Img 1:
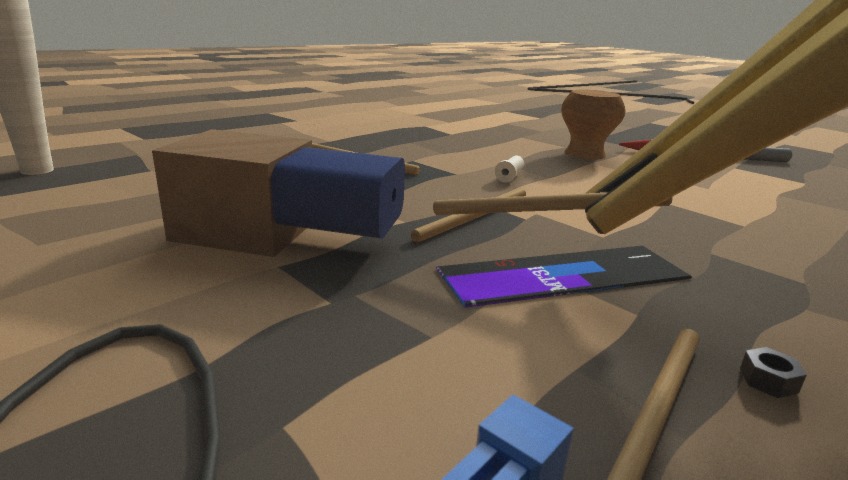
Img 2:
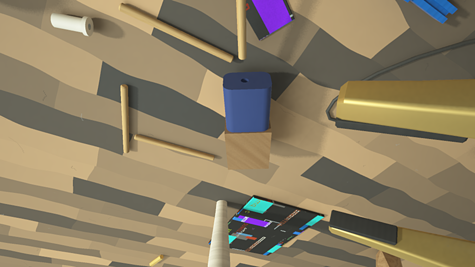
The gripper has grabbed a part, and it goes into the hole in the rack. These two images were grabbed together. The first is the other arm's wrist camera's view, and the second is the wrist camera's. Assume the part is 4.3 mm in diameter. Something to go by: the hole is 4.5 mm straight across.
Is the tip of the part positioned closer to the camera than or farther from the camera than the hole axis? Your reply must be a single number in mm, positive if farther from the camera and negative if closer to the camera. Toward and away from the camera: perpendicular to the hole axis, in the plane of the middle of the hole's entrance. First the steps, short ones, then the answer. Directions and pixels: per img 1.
Img 1: tip at (434, 207), hole at (394, 195)
Img 2: tip at (242, 58), hole at (244, 80)
Let g be the gap along the axis, d the offset away from img 1's camera, and s the offset downward in img 1
s ≈ 2.2 mm
In img 1 it looks 12.0 mm out along the axis: 0.97 g + 0.24 d = 12.0
In img 2 it looks -1.0 mm across the axis (right is positive): -0.94 d + 0.33 s = -1.0
Solving: g = 11.9 mm, d = 1.8 mm
So: 1.8
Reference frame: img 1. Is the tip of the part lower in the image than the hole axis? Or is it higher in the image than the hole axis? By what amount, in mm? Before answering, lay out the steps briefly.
Tip at (434, 207), hole at (394, 195)
Gap along the axis ≈ 12.0 mm
Pushed straight in, it lands at (394, 202)
Its miss has a component of 7.3 px down in the image
Scale that way ≈ 3.41 px/mm
Offset = 7.3 / 3.41 = 2.1 mm
So: 2.1 mm lower
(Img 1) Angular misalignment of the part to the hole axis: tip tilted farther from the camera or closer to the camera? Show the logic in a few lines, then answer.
If it were straight, the part would be seen about 80° from end-on
It's seen about 77° from end-on
Its back end leans 80 - 77 = 3° closer to the camera, so its tip points farther from the camera
So: Farther
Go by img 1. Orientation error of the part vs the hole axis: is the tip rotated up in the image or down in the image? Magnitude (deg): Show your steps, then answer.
Tip at (434, 207)
50 mm back along its center line: (615, 200)
If it were straight, that would be at (612, 230)
The difference has a component of 30.0 px up in the image
At about 3.69 px/mm, that's 30.0 / 3.69 = 8.1 mm
Its back end leans asin(8.1 / 50) = 9° that way, so its tip points down in the image
So: 9 deg down
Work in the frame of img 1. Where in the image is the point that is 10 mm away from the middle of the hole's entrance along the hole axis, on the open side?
(427, 199)
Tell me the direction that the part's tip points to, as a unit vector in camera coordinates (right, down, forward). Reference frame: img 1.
[-0.97, 0.03, 0.24]
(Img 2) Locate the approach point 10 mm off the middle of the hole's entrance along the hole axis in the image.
(244, 63)
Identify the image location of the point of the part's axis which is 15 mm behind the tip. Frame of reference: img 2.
(241, 31)
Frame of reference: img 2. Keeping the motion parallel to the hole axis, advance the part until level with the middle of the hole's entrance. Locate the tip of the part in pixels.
(243, 78)
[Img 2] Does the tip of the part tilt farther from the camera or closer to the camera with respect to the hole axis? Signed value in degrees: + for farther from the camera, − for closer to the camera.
10
